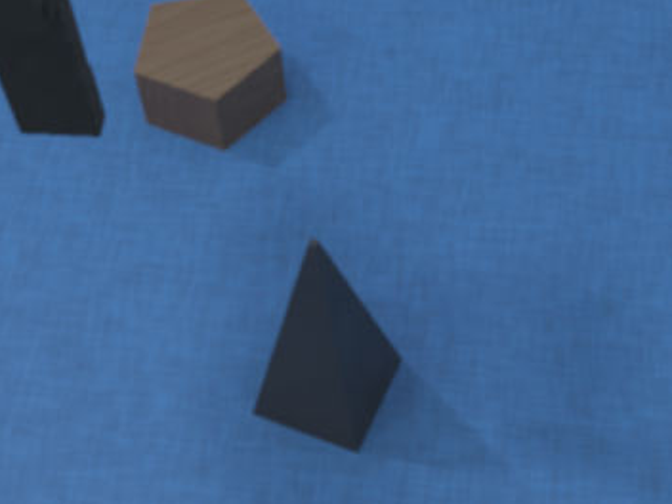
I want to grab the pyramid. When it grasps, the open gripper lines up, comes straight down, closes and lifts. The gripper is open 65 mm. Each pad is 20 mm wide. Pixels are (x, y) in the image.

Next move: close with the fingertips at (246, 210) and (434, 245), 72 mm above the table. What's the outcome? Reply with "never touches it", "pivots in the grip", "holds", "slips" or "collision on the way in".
never touches it
